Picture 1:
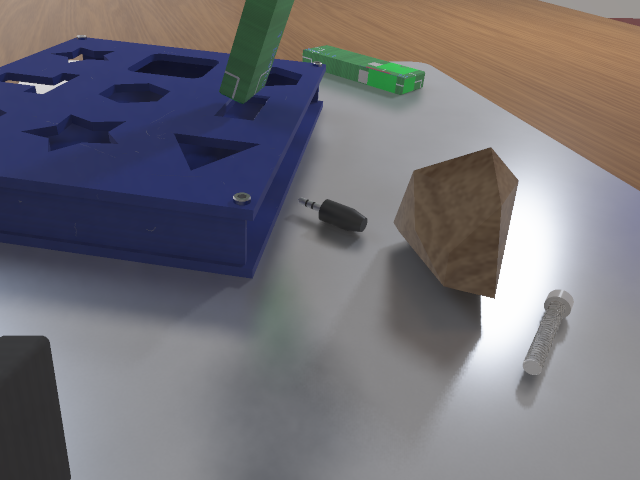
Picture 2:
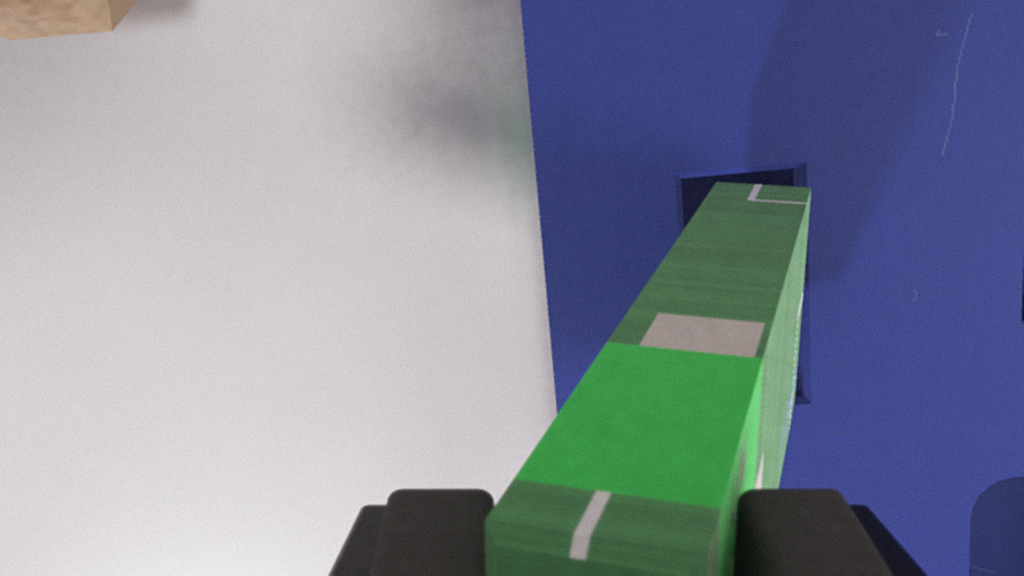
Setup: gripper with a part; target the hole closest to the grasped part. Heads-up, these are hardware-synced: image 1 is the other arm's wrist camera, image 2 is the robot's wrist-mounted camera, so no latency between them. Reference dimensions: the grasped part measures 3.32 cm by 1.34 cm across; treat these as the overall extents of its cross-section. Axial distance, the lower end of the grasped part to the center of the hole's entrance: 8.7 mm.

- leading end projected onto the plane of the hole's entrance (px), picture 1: [242, 107]
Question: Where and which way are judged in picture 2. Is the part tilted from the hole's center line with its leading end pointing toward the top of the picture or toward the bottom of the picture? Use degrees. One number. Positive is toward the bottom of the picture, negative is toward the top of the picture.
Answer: -1
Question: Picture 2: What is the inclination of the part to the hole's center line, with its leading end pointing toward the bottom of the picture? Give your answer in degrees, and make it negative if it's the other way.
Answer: -1
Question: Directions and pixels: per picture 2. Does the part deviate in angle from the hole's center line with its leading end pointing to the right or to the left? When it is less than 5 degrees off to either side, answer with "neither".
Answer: right
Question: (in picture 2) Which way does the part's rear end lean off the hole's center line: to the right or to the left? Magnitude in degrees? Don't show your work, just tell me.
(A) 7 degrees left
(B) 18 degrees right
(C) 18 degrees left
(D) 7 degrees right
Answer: C
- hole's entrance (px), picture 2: [745, 292]
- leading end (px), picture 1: [242, 90]
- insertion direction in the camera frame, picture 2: [0.00, -0.28, 0.96]
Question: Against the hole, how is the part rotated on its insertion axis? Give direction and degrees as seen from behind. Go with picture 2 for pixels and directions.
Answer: Clockwise 5°
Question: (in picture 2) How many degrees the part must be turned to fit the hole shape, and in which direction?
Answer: 5° counterclockwise
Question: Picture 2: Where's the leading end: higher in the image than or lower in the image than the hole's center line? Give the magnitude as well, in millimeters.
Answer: 2.5 mm higher
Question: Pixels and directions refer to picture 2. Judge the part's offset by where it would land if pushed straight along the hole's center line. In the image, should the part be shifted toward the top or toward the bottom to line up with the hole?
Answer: Toward the bottom
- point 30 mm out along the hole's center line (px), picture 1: [243, 46]
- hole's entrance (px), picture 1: [243, 105]
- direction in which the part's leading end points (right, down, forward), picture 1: [-0.37, 0.75, 0.54]
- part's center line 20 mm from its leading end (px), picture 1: [254, 53]
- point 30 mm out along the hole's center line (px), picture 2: [791, 356]
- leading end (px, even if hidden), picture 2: [756, 292]
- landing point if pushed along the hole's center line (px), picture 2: [745, 276]
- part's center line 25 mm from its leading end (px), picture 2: [737, 347]
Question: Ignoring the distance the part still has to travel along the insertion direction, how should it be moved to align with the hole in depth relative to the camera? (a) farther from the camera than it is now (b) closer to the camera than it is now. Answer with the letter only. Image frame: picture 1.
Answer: a
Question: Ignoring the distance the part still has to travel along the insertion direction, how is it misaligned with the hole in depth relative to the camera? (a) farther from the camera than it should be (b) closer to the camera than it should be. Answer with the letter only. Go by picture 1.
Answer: b
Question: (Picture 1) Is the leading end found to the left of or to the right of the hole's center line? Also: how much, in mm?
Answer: 0.7 mm left
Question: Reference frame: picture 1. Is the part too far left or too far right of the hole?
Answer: left
